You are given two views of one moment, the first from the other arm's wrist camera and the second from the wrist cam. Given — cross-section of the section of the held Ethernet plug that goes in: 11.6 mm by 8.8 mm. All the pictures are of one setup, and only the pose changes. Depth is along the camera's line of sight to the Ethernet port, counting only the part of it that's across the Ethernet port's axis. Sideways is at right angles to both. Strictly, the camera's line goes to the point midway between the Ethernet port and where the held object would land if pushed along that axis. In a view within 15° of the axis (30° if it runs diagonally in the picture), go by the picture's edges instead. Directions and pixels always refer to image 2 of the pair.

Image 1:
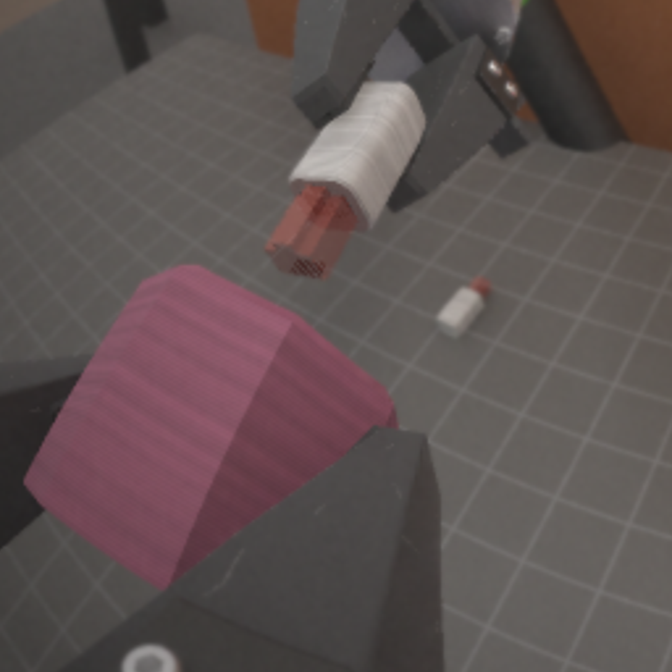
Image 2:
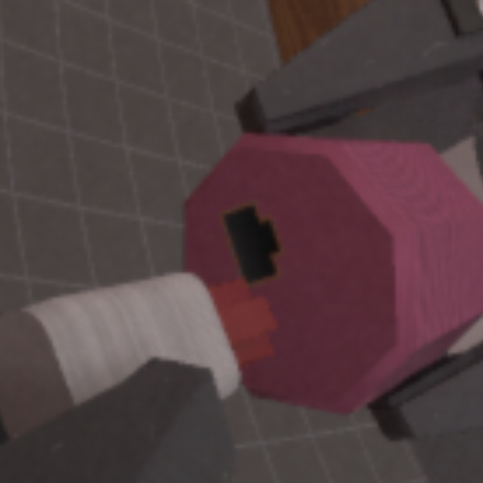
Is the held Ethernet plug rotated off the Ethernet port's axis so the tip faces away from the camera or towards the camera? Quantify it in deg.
1° away

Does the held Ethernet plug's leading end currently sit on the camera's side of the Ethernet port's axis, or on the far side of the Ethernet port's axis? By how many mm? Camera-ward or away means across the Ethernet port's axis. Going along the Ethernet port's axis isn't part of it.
7.7 mm to the camera's side
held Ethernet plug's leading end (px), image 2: [243, 320]
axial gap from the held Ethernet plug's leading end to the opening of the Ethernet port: 18.2 mm

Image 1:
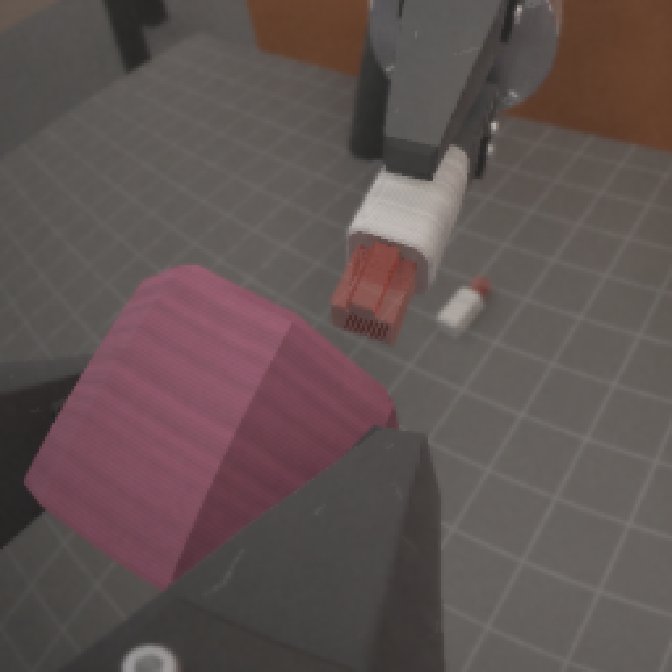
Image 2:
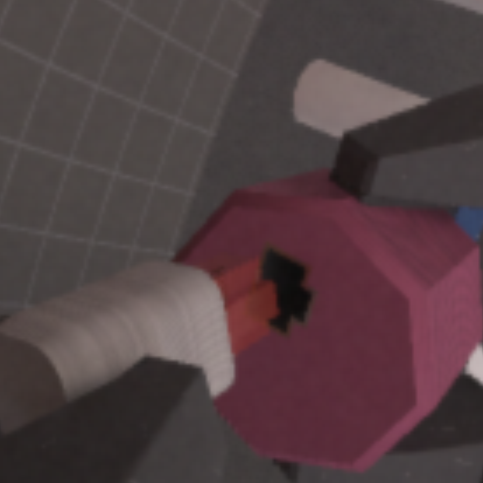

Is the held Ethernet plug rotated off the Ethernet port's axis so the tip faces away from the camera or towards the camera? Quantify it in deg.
9° towards

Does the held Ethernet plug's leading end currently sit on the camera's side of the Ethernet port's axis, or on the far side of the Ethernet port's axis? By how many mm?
2.1 mm to the camera's side
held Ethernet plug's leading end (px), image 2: [246, 292]
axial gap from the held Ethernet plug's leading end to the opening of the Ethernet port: 12.7 mm
